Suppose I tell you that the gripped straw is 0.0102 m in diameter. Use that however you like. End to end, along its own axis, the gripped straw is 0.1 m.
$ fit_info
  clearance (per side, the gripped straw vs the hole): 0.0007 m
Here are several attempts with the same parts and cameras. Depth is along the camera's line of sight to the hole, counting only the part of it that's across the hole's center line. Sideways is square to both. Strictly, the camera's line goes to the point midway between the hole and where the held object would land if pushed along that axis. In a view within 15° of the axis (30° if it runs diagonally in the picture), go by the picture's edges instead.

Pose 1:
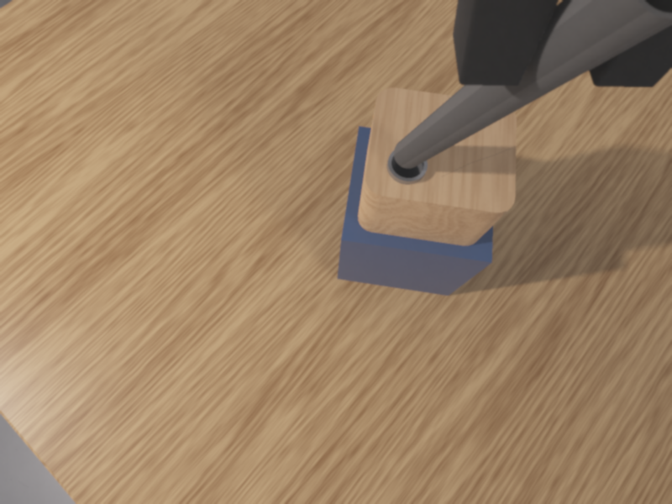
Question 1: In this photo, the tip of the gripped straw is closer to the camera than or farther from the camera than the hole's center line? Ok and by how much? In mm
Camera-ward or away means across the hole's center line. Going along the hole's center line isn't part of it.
Farther, 1 mm
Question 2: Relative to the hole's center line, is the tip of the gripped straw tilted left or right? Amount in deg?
Left, 11.5°
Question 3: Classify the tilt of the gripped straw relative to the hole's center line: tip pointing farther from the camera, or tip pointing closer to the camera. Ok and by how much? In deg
Farther, 17.5°
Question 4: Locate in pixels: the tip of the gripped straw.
(408, 153)
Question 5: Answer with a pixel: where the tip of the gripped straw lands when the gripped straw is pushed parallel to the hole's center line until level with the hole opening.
(405, 160)
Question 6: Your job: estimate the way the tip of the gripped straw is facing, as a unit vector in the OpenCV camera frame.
[-0.11, -0.04, 0.99]

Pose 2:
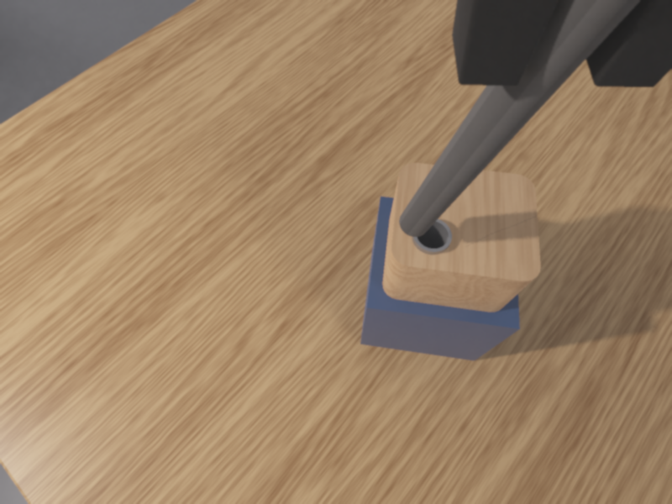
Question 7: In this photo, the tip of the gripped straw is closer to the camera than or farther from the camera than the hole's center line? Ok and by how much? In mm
Closer, 5 mm
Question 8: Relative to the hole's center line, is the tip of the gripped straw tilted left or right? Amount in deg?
Left, 8.9°
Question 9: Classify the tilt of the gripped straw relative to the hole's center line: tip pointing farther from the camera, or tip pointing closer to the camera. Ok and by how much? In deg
Farther, 7.2°
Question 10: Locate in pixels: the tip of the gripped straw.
(413, 222)
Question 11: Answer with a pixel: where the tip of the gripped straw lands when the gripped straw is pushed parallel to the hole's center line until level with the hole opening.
(409, 238)
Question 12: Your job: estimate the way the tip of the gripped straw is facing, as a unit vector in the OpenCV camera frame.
[-0.09, 0.27, 0.96]

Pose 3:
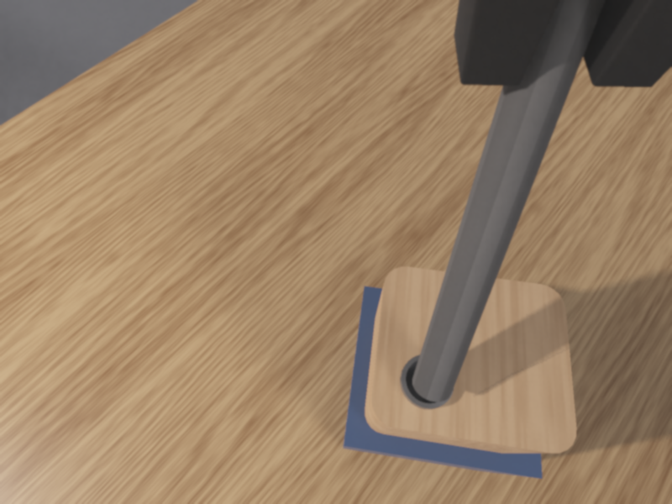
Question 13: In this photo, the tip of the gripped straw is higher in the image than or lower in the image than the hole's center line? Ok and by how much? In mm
Lower, 2 mm
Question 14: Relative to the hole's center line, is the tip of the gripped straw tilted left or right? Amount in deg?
Left, 7.0°
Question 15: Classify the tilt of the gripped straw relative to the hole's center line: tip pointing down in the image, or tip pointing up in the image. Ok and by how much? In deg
Down, 31.7°
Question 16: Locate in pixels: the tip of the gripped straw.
(431, 385)
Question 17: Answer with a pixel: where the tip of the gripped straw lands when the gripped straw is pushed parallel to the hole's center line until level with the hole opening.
(429, 386)
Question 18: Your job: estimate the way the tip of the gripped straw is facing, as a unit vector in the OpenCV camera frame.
[-0.11, 0.84, 0.53]

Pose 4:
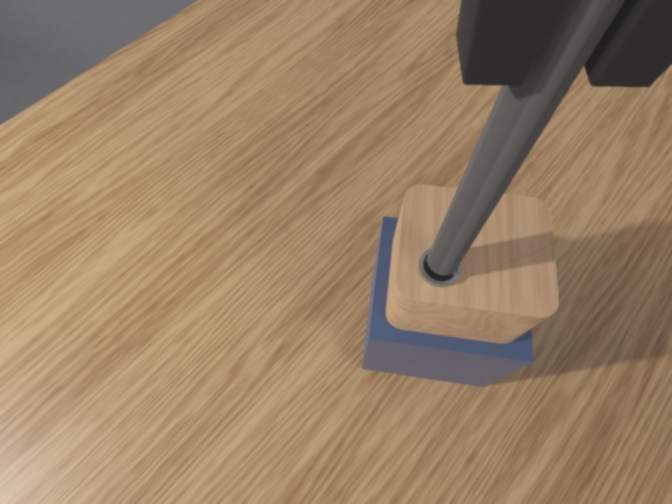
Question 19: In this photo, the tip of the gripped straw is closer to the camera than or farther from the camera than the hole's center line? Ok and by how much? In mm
0 mm
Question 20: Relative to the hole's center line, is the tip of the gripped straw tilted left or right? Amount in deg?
0.0°
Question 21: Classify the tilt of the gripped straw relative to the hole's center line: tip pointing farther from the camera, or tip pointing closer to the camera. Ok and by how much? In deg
0.0°
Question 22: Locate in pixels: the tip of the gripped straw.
(442, 260)
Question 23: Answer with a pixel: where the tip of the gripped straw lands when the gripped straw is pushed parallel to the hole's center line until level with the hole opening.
(440, 265)
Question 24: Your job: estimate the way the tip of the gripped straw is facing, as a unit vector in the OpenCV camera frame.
[0.01, 0.43, 0.90]

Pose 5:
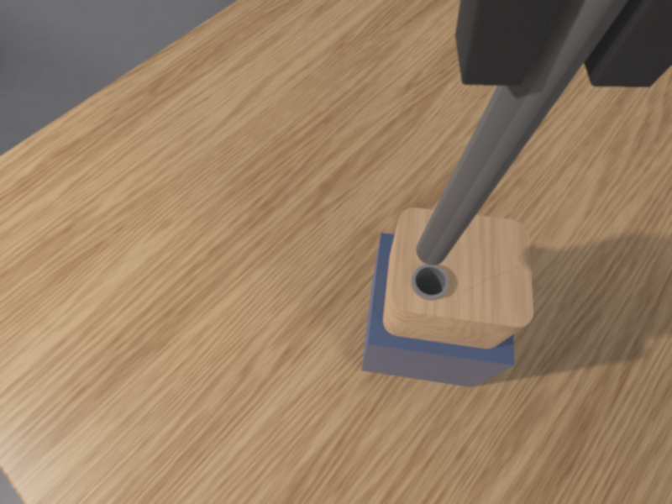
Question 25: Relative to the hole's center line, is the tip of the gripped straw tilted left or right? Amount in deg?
Left, 3.2°
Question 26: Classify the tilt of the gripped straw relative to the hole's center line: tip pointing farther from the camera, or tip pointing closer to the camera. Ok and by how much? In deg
Farther, 1.2°
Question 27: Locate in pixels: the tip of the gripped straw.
(431, 250)
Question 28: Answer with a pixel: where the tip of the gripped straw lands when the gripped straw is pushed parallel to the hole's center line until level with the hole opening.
(418, 278)
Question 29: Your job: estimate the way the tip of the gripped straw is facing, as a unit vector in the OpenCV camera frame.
[-0.03, 0.39, 0.92]

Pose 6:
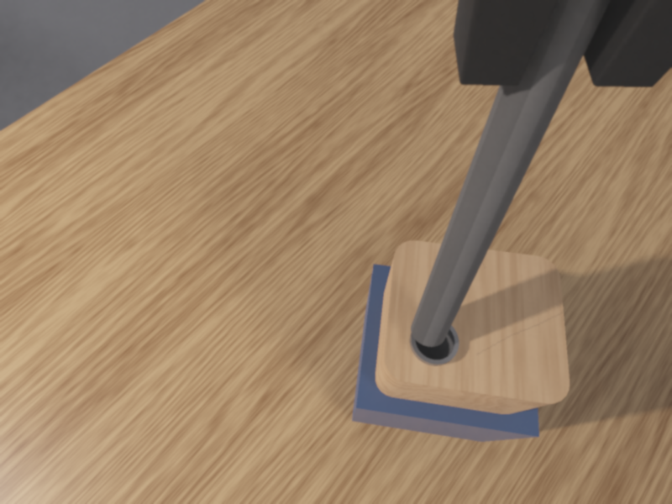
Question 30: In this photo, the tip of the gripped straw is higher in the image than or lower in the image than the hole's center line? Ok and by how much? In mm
Higher, 2 mm
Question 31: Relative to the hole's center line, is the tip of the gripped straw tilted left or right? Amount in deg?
Left, 5.3°
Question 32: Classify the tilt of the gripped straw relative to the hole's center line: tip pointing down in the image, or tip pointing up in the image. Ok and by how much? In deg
Down, 18.5°
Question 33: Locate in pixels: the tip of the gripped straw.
(428, 331)
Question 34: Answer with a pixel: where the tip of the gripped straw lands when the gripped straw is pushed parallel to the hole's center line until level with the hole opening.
(426, 333)
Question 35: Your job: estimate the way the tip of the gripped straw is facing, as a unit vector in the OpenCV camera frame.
[-0.08, 0.70, 0.71]

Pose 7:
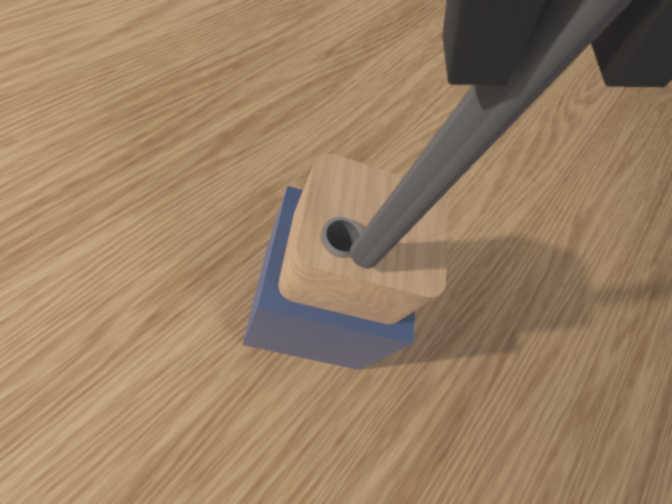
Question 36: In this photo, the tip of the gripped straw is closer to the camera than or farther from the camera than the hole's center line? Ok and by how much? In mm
Closer, 2 mm
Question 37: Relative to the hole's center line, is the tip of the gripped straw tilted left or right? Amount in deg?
0.0°
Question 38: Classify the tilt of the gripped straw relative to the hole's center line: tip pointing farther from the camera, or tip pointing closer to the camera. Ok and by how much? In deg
0.0°
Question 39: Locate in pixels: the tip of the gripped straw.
(365, 253)
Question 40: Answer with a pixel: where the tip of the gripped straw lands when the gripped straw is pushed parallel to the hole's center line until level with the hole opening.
(362, 256)
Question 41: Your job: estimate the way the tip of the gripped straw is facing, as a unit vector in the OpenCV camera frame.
[-0.28, 0.41, 0.87]

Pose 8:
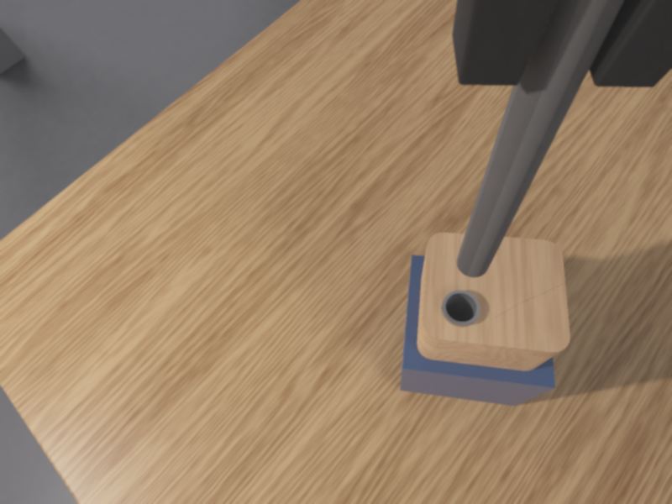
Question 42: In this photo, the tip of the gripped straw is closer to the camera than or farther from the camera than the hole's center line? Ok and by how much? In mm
Farther, 4 mm
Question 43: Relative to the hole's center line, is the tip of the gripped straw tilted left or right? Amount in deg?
0.0°
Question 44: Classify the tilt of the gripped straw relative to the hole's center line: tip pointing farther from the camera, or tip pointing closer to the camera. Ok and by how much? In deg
0.0°
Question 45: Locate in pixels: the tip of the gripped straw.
(472, 263)
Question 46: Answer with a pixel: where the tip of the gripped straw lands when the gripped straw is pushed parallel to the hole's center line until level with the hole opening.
(459, 295)
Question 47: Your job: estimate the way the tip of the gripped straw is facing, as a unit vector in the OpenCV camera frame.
[0.12, 0.44, 0.89]
